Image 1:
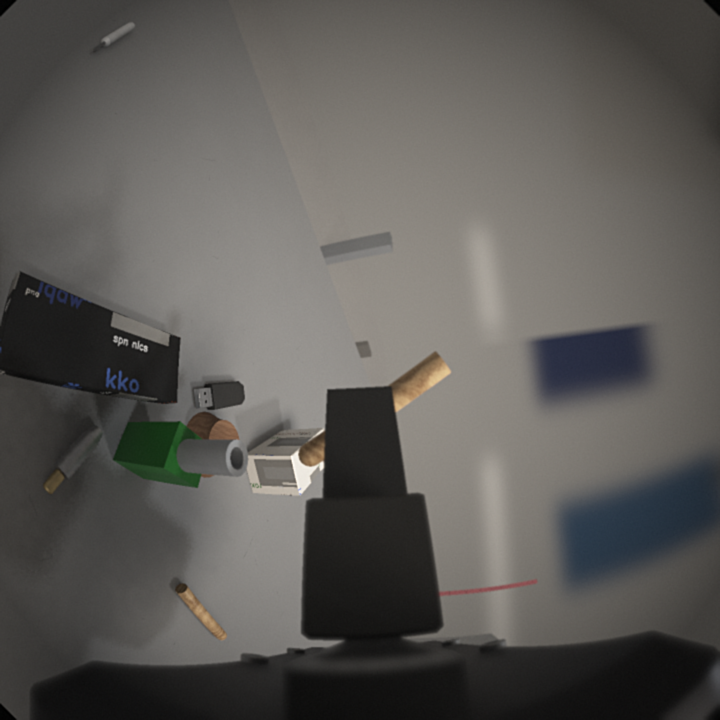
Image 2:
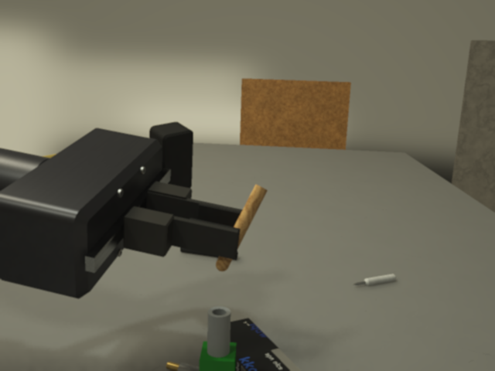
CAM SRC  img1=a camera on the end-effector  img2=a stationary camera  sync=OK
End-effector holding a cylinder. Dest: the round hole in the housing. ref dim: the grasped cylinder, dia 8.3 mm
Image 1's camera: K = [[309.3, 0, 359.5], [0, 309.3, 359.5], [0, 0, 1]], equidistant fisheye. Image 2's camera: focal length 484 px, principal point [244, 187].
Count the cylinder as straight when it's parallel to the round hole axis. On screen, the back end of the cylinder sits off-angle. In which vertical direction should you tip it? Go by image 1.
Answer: Down

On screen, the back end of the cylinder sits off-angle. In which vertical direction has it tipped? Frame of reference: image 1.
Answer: Up
